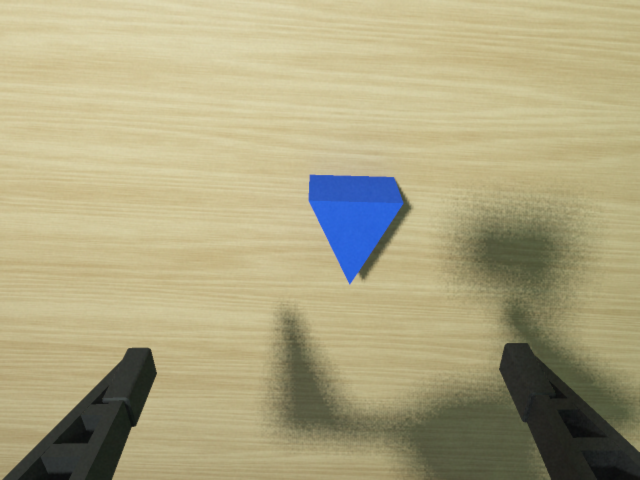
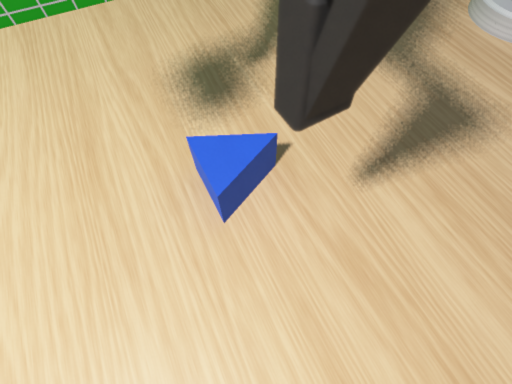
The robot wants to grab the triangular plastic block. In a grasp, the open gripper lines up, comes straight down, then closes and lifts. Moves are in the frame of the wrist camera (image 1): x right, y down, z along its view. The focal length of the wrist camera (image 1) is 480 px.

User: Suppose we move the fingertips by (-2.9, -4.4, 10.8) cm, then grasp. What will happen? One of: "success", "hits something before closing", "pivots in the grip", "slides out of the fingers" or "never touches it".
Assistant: hits something before closing

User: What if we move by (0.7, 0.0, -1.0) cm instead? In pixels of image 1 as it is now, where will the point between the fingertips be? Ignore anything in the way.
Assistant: (351, 367)

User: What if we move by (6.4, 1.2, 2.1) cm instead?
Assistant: (511, 379)

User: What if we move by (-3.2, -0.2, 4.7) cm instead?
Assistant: (247, 325)

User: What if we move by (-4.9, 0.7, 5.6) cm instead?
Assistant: (208, 342)

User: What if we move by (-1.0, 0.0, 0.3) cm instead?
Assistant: (295, 356)

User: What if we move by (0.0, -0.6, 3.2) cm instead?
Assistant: (326, 321)

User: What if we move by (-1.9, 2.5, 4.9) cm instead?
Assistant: (279, 389)

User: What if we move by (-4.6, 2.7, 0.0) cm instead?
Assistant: (174, 447)
